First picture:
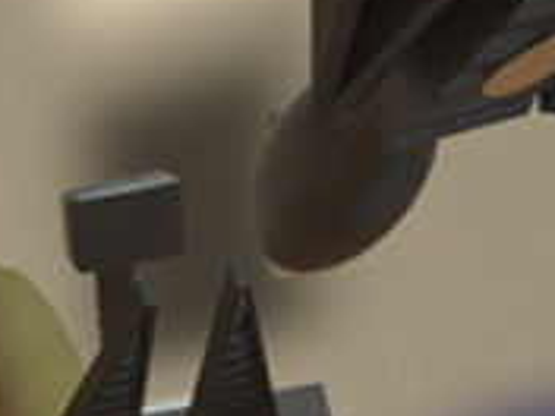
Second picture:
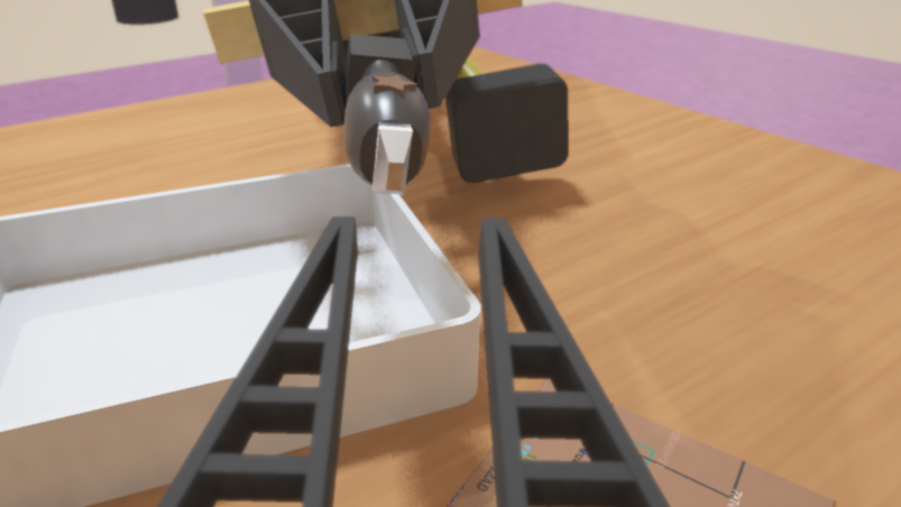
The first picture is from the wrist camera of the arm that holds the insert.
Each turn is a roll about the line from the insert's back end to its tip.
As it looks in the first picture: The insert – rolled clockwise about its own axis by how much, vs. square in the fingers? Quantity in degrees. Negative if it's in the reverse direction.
-16

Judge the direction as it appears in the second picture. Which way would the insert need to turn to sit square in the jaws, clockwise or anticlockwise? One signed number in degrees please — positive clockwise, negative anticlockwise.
-16

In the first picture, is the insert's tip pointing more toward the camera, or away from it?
Away

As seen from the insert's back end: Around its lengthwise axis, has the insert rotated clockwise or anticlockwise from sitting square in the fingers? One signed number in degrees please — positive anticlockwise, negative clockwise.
16

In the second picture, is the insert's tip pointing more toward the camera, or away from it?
Toward

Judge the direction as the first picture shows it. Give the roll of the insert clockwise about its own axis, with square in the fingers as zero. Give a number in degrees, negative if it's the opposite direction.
-16
